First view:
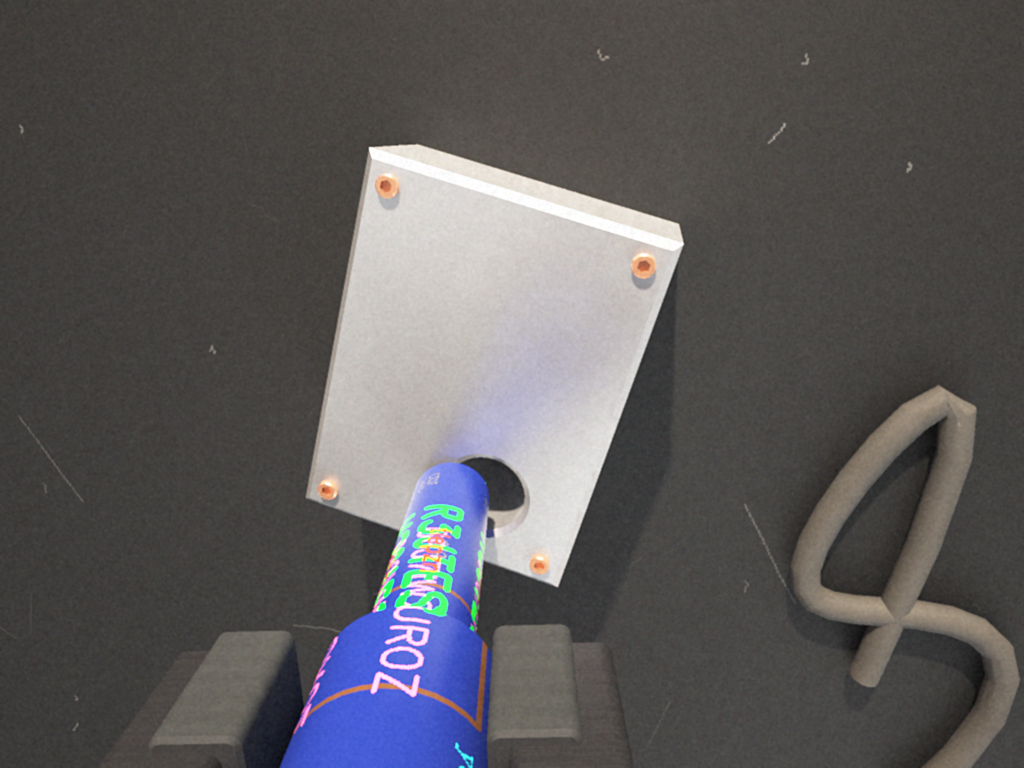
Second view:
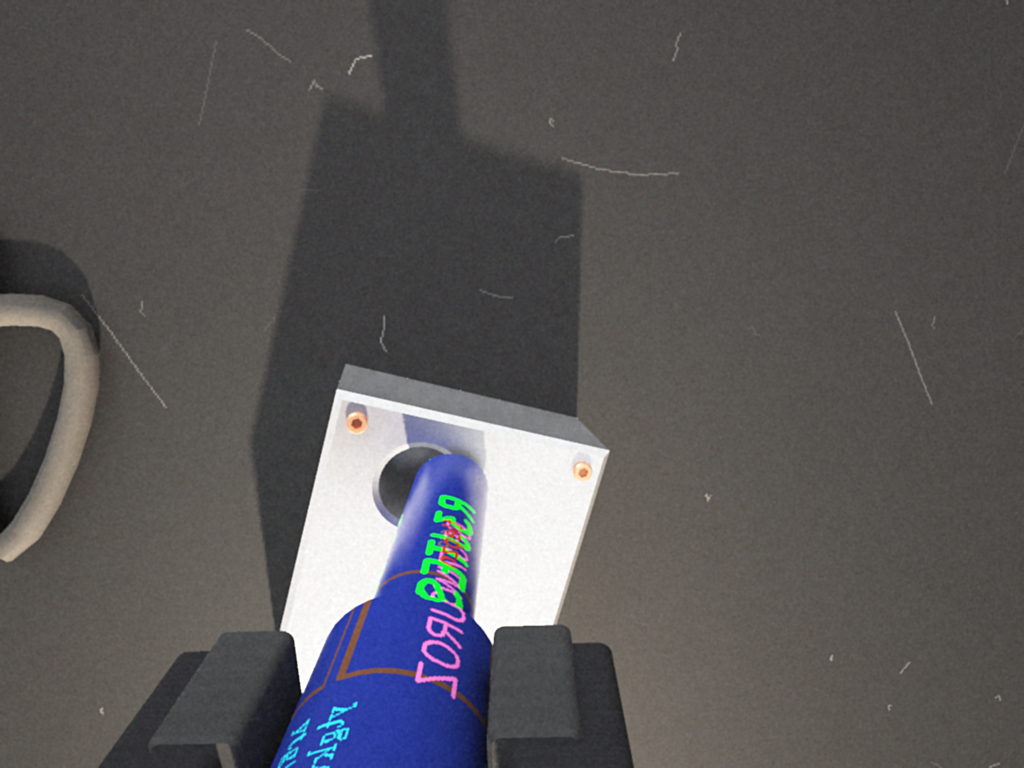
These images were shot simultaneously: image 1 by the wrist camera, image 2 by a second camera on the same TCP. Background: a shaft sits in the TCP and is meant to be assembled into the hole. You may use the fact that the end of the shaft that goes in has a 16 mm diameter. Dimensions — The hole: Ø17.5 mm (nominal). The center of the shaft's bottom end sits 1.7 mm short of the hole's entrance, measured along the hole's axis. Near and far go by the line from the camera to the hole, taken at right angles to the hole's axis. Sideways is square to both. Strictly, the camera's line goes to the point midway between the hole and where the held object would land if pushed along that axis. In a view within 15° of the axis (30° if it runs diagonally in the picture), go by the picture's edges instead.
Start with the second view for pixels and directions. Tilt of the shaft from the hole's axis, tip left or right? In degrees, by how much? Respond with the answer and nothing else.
Right, 11°
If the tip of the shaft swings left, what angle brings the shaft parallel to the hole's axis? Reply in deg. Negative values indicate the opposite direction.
11
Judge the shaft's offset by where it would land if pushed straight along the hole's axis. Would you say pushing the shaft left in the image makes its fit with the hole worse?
No
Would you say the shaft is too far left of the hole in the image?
No
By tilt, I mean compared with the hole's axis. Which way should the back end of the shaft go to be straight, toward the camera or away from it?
Toward the camera, by 2°.
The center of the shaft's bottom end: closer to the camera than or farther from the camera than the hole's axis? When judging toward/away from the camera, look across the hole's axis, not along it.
Farther
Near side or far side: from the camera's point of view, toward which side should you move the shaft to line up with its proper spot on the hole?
Near side
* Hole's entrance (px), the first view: (483, 496)
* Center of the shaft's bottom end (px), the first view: (451, 497)
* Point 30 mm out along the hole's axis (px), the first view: (444, 579)
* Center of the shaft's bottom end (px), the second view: (451, 488)
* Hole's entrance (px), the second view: (419, 487)
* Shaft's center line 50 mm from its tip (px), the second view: (418, 634)
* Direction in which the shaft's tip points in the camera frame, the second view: [0.01, -0.28, 0.96]
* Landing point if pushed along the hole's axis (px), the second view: (450, 486)
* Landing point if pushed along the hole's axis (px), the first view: (453, 493)
